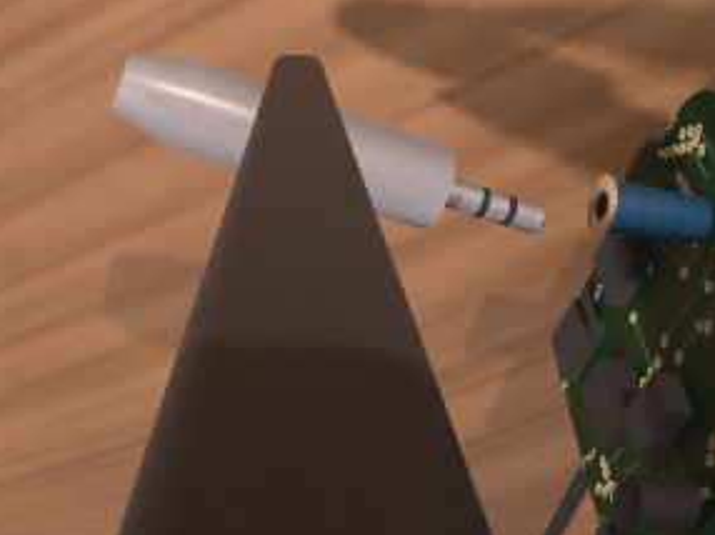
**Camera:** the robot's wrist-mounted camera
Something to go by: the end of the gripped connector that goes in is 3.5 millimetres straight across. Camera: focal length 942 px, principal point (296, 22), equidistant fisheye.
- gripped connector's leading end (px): (540, 220)
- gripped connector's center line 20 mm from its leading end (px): (385, 171)
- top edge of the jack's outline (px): (604, 190)
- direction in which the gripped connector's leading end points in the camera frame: [0.92, 0.33, 0.18]
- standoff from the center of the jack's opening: 11 mm
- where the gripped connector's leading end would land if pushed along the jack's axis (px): (624, 233)
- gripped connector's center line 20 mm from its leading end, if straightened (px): (375, 193)

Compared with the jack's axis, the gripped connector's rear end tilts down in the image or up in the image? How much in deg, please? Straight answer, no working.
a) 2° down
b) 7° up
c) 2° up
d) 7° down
b

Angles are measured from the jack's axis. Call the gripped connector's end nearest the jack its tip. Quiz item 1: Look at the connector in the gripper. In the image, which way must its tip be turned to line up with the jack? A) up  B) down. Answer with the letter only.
A

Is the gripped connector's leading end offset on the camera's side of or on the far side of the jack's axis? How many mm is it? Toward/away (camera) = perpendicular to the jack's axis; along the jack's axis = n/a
7 mm to the camera's side

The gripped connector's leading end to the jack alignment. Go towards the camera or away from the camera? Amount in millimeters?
7 mm away

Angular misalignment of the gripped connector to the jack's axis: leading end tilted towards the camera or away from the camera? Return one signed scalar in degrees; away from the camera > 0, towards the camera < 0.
5
